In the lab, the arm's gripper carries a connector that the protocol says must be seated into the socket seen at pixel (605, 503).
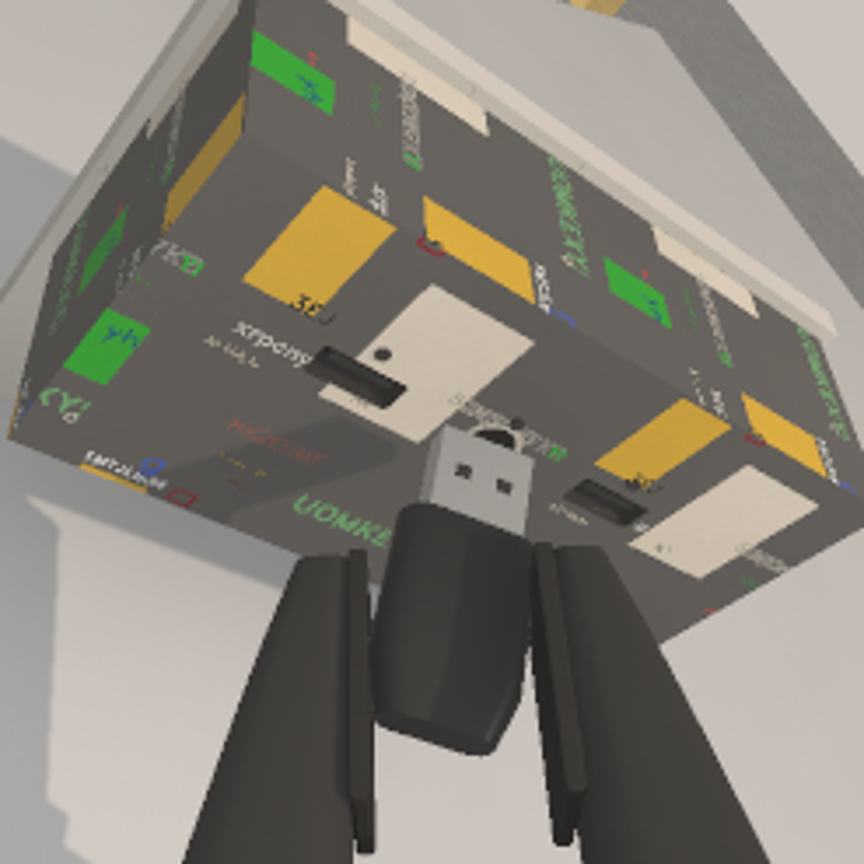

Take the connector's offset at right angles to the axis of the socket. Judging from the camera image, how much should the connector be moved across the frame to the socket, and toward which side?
14.8 mm toward the right

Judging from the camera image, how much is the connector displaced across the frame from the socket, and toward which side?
14.8 mm toward the left

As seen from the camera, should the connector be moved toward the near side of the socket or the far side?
far

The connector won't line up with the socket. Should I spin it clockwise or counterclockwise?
Spin it 15° clockwise.

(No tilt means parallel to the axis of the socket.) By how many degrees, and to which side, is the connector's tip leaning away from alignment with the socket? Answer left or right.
13 degrees, right

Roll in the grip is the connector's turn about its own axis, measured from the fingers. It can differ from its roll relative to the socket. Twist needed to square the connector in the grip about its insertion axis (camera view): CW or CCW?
CCW

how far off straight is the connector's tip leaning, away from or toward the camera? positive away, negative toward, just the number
-3°
